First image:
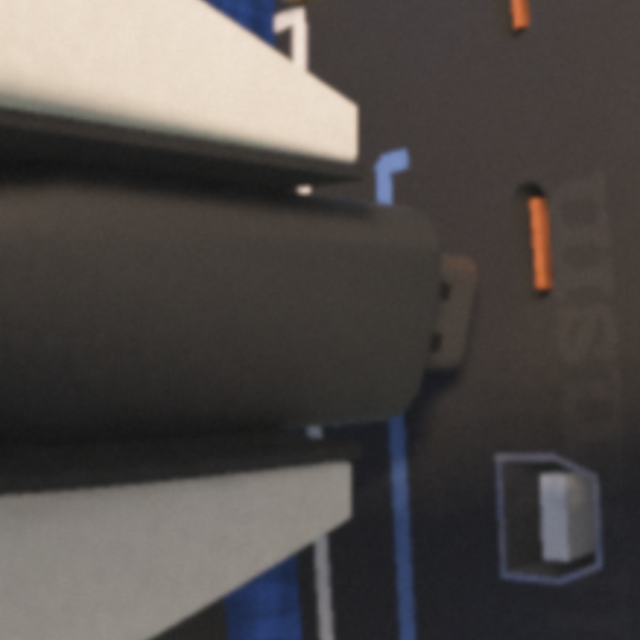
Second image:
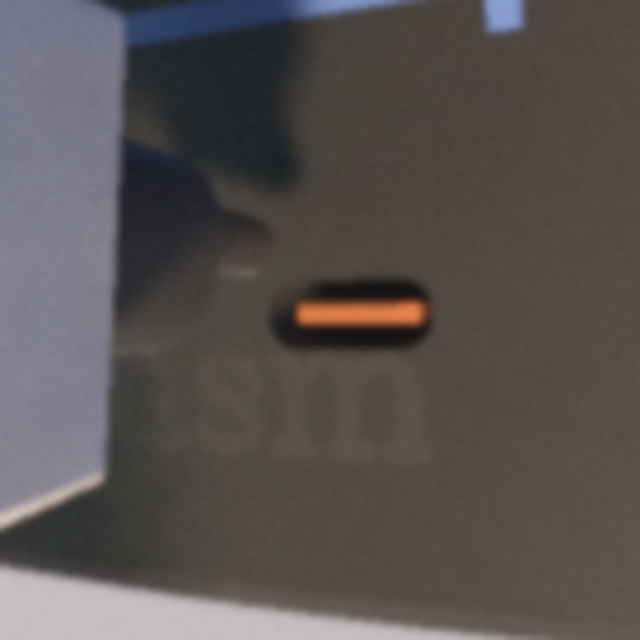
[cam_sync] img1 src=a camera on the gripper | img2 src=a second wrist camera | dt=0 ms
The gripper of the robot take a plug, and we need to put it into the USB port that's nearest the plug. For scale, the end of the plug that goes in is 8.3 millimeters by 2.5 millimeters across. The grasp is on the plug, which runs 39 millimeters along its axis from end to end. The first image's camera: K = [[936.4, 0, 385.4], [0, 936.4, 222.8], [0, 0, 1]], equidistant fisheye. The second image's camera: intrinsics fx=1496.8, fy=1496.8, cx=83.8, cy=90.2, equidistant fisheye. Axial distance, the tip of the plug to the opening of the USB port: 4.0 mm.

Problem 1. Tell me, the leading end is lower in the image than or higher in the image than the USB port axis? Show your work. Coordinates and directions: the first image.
Leading end at [458, 313], USB port at [531, 242]
Gap along the axis ≈ 4.0 mm
Pushed straight in, it lands at [492, 313]
Its miss has a component of 73.1 px down in the image
Scale that way ≈ 13.47 px/mm
Offset = 73.1 / 13.47 = 5.4 mm
So: Lower
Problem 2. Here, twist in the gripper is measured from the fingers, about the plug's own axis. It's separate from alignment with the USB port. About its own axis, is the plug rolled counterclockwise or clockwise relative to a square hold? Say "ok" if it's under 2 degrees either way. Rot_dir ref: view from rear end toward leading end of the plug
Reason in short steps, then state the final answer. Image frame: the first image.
Across its leading end, its midline runs from [448, 367] to [468, 257]
Square in the fingers, that would run from [457, 369] to [458, 256]
So it's rolled about 12° clockwise
So: Clockwise
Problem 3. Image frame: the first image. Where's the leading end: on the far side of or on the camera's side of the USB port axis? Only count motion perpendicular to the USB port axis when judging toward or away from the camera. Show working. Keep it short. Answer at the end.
The first image: leading end at [458, 313], USB port at [531, 242]
The second image: leading end at [205, 228], USB port at [347, 314]
Let g be the gap along the axis, d the offset away from the first image's camera, and s the offset downward in the first image
s ≈ 5.4 mm
In the first image it looks 4.7 mm out along the axis: 0.58 g + 0.81 d - 0.06 s = 4.7
In the second image it looks -4.3 mm across the axis (down is positive): -0.98 d - 0.2 s = -4.3
Solving: g = 4.1 mm, d = 3.3 mm
So: Far side
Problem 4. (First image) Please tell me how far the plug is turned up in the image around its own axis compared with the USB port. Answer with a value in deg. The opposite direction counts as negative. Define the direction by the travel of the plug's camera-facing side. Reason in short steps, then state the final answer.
Across its leading end, its midline runs from [448, 367] to [468, 257]
Matched to the USB port, that would run from [461, 369] to [454, 256]
So it's rolled about 18° down in the image
So: -18
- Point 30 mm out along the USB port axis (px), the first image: [183, 204]
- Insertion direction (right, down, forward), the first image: [0.70, 0.08, 0.71]
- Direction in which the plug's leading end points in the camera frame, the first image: [0.70, 0.08, 0.71]
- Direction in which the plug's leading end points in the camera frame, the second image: [0.70, 0.08, 0.71]
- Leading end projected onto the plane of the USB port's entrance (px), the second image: [259, 229]
